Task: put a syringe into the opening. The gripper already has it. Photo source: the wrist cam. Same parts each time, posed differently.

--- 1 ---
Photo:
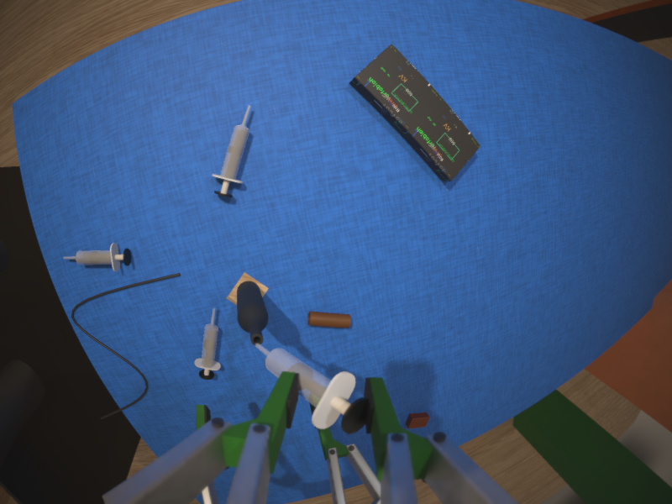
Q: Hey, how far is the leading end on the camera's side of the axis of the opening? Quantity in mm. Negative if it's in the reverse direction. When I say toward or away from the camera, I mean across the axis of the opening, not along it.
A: -1.8
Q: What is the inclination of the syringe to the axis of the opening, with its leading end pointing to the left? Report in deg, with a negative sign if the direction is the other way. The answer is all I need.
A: 24
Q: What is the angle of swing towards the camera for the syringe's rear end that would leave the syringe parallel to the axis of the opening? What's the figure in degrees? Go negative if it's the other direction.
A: 6
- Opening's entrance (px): x=257, y=339
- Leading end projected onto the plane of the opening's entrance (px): x=256, y=342

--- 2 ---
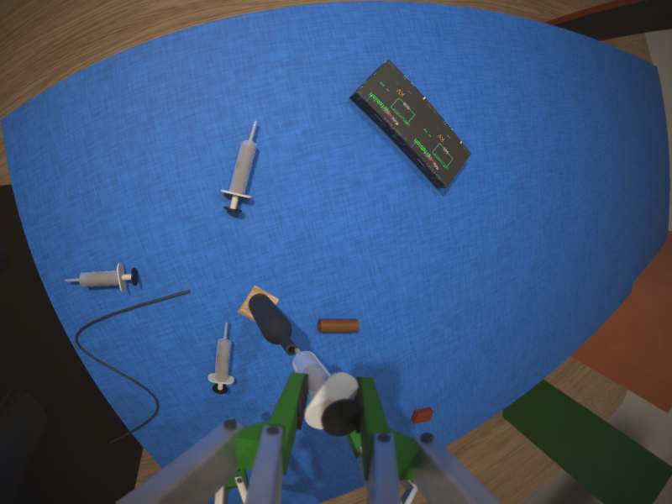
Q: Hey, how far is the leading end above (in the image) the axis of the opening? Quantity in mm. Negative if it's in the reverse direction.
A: 0.8
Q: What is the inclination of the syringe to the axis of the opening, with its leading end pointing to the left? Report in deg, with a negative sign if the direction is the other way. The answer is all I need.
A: -4
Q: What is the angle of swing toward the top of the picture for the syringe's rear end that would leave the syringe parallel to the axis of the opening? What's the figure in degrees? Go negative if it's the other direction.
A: -2
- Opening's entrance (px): x=291, y=350
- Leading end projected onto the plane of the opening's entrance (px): x=295, y=348
